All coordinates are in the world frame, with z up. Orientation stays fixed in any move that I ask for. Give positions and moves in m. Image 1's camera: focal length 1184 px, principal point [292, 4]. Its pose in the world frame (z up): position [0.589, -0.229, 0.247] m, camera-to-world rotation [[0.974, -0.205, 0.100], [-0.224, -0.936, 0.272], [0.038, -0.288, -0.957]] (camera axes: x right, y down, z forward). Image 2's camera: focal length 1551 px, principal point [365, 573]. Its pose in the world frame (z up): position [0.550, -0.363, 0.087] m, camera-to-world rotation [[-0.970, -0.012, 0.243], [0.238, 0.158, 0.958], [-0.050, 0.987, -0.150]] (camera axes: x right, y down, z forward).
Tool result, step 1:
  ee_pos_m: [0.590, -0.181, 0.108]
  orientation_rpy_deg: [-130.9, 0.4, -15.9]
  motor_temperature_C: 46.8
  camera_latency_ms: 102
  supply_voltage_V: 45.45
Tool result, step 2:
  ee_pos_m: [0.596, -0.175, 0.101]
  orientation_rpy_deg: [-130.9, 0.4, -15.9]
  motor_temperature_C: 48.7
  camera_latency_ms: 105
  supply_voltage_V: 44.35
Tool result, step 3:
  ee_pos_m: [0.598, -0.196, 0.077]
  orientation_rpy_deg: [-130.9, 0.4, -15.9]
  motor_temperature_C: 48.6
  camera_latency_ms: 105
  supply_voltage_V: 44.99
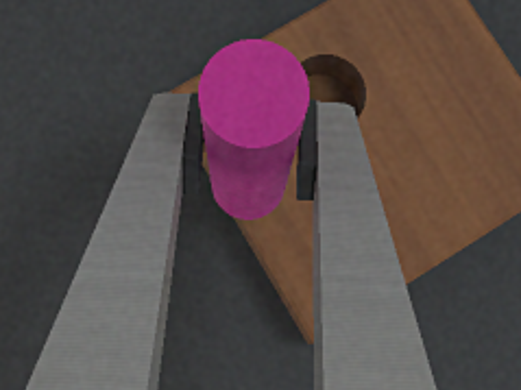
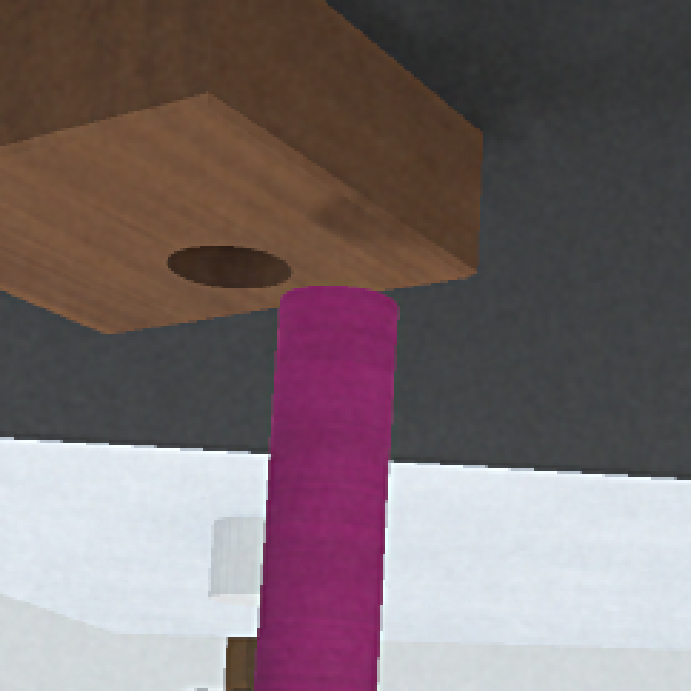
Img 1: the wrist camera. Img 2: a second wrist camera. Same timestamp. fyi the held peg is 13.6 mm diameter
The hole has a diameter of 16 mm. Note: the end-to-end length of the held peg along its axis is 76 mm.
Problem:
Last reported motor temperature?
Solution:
48.6 C
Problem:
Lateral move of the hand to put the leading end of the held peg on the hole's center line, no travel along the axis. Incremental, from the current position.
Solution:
[0.019, 0.015, 0.000]
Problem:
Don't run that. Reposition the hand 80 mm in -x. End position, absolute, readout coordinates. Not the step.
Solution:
[0.518, -0.196, 0.077]
